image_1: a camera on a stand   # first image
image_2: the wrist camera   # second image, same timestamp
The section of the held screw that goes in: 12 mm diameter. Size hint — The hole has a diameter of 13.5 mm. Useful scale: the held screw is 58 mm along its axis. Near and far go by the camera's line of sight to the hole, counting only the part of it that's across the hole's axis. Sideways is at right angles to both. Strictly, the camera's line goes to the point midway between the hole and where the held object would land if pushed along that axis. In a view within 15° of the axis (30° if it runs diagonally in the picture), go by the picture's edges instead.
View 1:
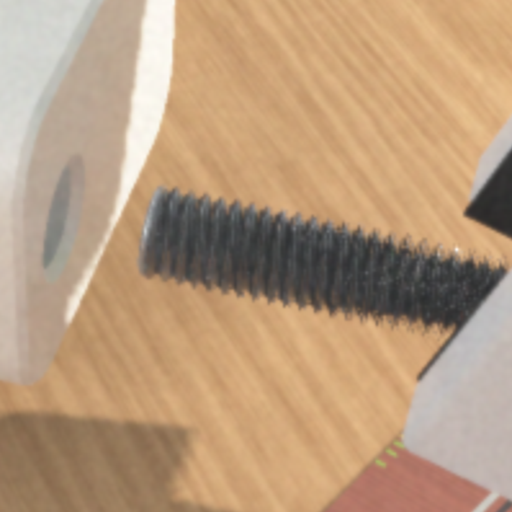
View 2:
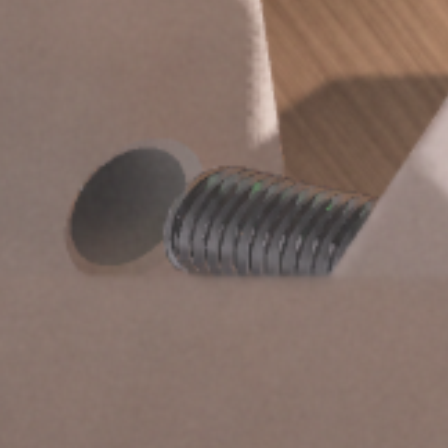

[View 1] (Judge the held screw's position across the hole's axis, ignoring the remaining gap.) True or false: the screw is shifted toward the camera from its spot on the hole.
False
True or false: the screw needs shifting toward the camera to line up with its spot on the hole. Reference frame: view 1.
True
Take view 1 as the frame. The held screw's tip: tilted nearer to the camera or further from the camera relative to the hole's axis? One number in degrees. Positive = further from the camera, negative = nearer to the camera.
-1.3
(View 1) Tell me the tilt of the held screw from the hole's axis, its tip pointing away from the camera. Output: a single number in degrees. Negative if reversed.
-1.3
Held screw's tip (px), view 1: [150, 230]
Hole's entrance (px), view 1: [64, 218]
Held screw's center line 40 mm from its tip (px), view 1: [472, 297]
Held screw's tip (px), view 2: [210, 218]
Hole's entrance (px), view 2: [141, 208]
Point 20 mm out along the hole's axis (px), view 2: [275, 247]
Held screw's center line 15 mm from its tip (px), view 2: [319, 245]
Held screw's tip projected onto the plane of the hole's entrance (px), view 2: [139, 198]
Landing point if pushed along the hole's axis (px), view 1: [67, 212]
